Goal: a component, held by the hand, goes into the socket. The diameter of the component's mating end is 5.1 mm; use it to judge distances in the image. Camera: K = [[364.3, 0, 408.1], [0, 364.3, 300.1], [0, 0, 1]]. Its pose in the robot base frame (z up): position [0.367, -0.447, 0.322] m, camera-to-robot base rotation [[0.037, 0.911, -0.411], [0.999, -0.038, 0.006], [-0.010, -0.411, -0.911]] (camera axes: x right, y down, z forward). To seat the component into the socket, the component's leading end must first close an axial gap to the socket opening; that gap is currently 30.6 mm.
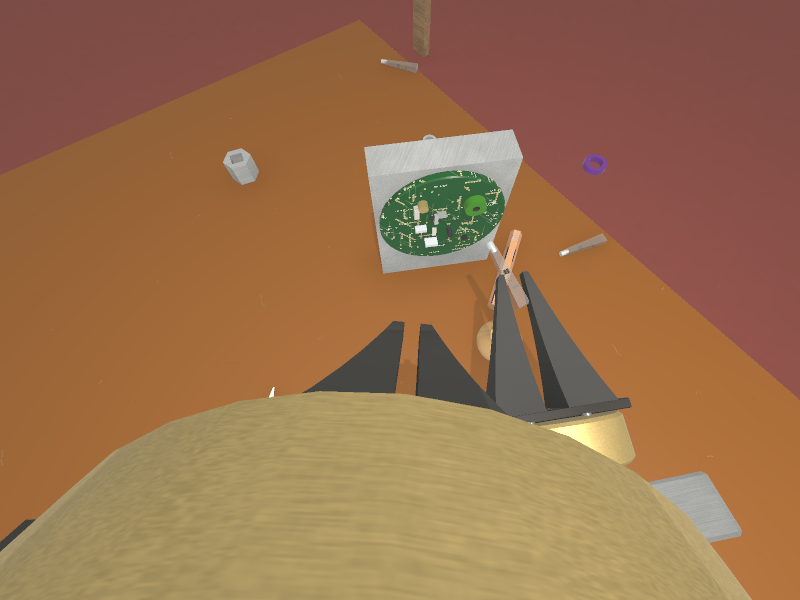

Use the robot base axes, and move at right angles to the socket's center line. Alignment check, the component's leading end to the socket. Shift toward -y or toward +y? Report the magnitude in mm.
2 mm -y

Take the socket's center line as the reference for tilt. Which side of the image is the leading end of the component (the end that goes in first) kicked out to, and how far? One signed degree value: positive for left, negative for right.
11.3°

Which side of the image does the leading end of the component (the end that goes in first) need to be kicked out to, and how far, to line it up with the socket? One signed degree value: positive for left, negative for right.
-11.3°

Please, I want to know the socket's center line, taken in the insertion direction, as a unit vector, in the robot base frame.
[-0.99, -0.11, 0.00]

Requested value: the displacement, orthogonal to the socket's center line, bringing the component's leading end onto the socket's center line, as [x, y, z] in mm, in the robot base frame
[0.3, -2.5, -0.1]

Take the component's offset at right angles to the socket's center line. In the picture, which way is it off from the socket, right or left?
right

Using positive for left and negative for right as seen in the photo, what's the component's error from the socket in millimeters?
-2 mm

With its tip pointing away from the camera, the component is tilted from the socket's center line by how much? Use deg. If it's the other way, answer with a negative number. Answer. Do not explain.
-16.7

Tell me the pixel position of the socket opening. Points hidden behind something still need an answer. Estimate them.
(476, 209)

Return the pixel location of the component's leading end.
(489, 242)

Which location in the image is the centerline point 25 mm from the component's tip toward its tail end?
(505, 273)

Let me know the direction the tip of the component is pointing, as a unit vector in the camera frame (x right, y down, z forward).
[-0.42, -0.89, 0.18]

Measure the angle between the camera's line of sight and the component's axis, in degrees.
77.1

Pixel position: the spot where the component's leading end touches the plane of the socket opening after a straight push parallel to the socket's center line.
(479, 208)
